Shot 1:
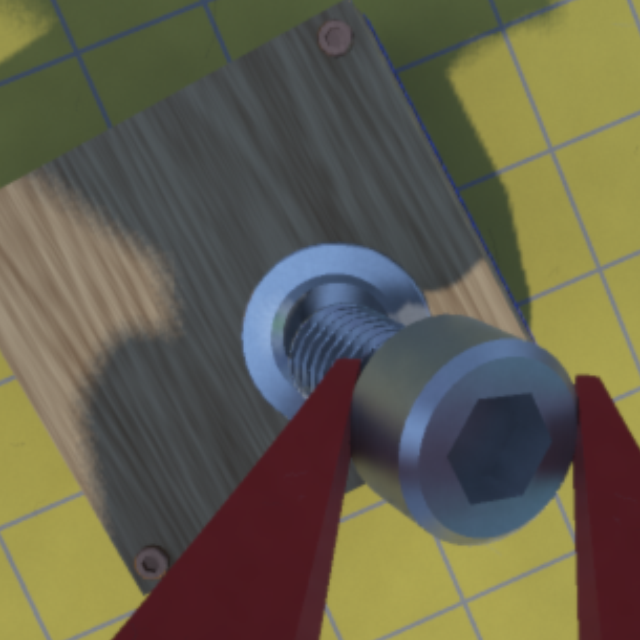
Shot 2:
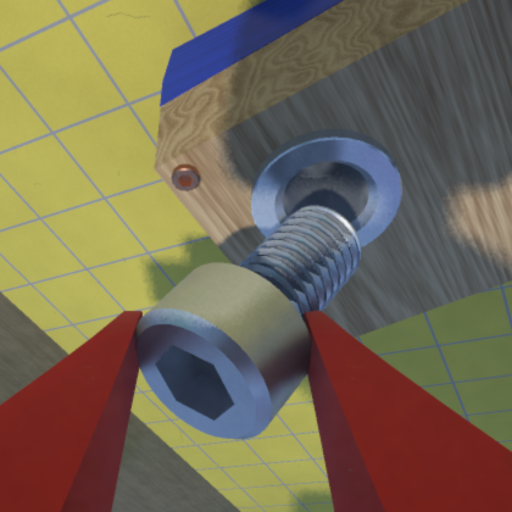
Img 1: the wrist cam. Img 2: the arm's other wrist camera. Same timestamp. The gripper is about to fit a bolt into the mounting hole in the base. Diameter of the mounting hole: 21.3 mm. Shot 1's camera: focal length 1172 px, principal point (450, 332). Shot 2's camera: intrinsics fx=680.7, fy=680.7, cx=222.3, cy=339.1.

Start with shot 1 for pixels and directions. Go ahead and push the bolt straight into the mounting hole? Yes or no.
No. Swing the bolt's back end 32.9 deg to the left and 6.4 deg toward the top of the picture, pivoting on its tip. Shift the bolt 2 mm to the left. Then guide it straight in.
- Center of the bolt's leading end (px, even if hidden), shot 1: (337, 354)
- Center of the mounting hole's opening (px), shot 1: (336, 339)
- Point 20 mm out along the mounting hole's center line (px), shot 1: (322, 357)
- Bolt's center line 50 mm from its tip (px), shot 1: (491, 443)
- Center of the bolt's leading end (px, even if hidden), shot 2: (324, 241)
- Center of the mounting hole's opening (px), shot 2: (326, 203)
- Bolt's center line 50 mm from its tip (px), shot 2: (201, 375)
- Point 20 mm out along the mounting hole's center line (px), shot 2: (334, 259)
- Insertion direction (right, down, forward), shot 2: [0.00, -0.76, 0.64]
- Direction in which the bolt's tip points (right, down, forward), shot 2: [0.55, -0.59, 0.59]
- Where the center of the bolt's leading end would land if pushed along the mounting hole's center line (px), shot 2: (318, 202)
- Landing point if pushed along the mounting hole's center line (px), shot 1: (346, 341)

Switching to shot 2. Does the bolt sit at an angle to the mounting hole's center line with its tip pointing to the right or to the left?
Right

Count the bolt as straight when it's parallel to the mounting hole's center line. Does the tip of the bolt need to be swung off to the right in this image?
No.
